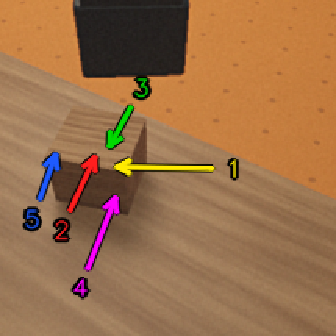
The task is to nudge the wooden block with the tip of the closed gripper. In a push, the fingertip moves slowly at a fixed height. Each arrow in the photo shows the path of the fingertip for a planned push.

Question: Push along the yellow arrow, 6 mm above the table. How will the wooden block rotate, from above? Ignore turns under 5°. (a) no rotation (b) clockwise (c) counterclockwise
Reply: c
